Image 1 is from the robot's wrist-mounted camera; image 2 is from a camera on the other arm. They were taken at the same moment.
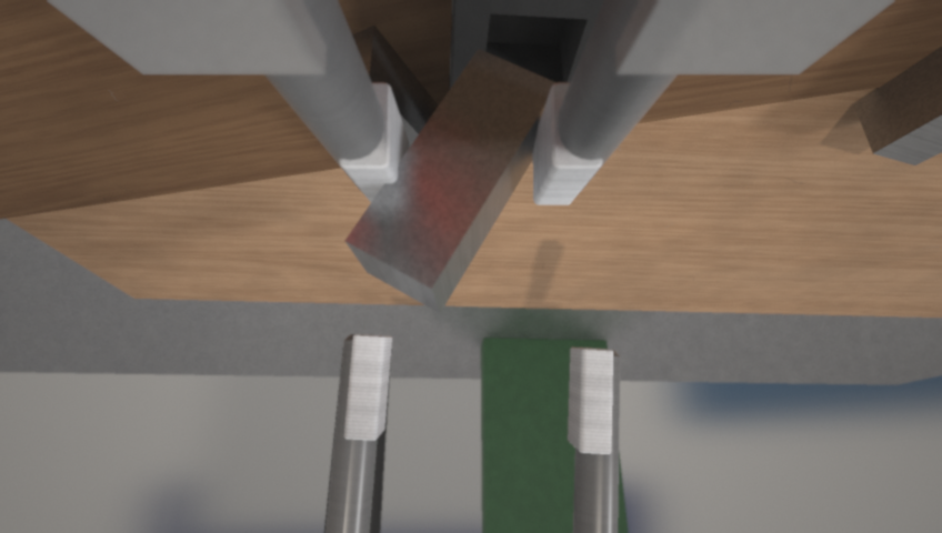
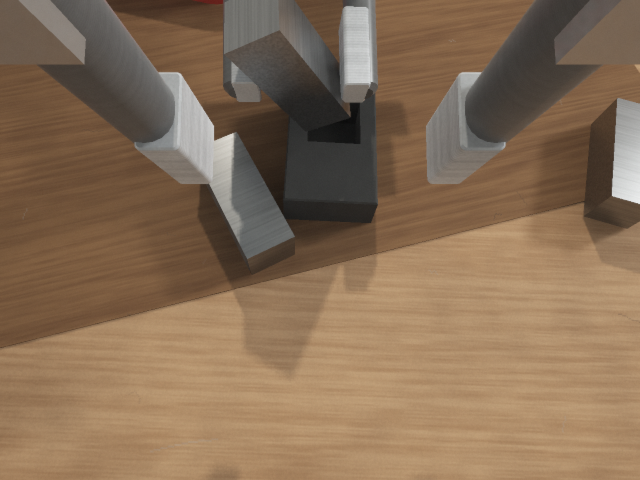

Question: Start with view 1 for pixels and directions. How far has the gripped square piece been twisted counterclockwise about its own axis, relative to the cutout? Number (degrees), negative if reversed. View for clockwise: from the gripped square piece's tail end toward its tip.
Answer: 3.8
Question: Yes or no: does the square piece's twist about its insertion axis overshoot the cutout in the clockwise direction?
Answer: No
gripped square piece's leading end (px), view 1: (514, 95)
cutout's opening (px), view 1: (530, 55)
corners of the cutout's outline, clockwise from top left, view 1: (490, 13), (587, 19), (564, 90), (481, 86)
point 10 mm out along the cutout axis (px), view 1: (532, 84)
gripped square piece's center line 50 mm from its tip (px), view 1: (409, 258)
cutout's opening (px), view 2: (334, 120)
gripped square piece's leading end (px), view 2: (326, 103)
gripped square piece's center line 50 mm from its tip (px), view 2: (260, 27)
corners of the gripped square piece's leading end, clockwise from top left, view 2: (303, 90), (347, 74), (350, 117), (305, 131)
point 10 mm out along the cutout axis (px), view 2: (336, 106)
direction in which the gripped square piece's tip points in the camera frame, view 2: [0.45, 0.24, 0.86]
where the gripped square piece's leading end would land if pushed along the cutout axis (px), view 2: (324, 121)
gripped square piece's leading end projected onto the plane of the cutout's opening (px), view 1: (513, 57)
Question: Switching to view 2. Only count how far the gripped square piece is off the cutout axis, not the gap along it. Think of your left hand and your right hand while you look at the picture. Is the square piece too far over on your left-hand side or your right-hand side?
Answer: It's too far over on the left-hand side.
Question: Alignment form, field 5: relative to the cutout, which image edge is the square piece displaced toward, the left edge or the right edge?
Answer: Left edge
